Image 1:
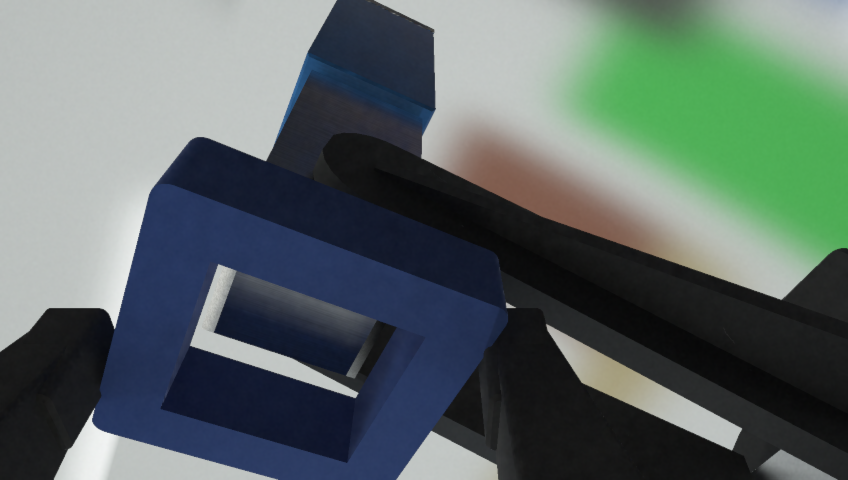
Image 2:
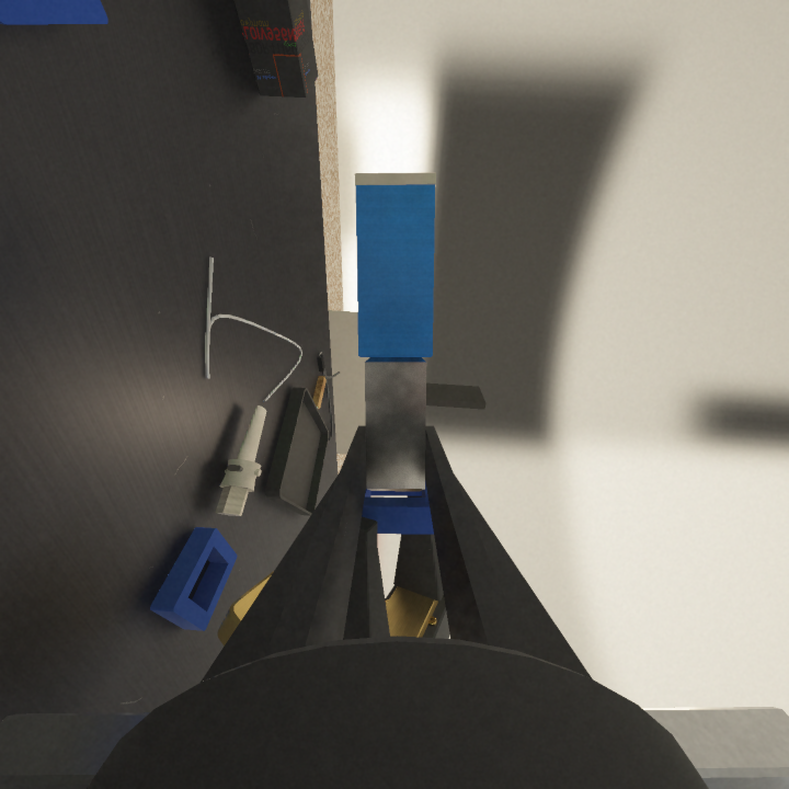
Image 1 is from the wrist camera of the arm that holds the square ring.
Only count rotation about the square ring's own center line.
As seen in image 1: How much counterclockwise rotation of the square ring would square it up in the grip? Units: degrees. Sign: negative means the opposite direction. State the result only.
25
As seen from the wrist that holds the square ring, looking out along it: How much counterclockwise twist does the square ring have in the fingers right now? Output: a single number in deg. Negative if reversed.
-25
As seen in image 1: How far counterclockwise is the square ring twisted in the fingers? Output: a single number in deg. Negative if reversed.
-25
